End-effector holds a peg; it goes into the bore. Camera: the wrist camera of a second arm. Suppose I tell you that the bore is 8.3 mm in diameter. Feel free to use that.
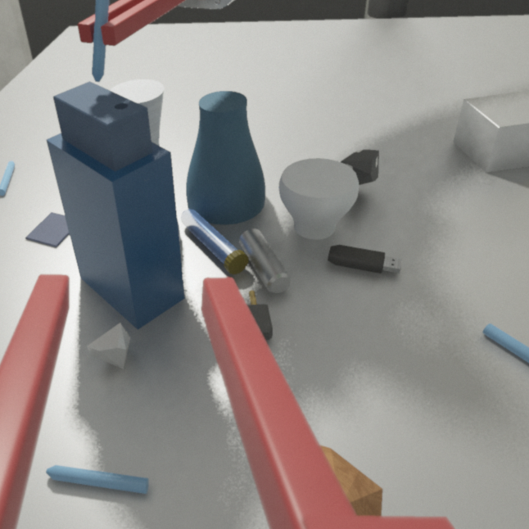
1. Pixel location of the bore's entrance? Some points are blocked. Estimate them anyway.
[121, 106]
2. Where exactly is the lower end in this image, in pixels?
[97, 81]
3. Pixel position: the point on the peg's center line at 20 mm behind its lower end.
[99, 48]
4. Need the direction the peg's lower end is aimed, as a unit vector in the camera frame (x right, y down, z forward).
[-0.09, 0.92, 0.39]
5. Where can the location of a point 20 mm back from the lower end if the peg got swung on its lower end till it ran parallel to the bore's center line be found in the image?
[92, 50]
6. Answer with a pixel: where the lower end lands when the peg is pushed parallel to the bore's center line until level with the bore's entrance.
[99, 91]
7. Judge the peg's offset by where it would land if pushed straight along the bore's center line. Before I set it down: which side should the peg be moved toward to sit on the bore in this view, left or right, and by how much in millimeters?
Right, 12.1 millimeters
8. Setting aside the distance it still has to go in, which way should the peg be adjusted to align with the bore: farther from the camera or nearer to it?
Nearer
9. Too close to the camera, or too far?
Too far.
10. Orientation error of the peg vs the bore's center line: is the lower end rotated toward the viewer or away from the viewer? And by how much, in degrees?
Toward, 13.8 degrees
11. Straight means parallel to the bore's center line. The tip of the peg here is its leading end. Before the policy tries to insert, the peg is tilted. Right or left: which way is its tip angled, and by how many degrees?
Left, 13.4 degrees
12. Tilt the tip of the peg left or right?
Right
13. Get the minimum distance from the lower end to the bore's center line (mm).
29.0 mm
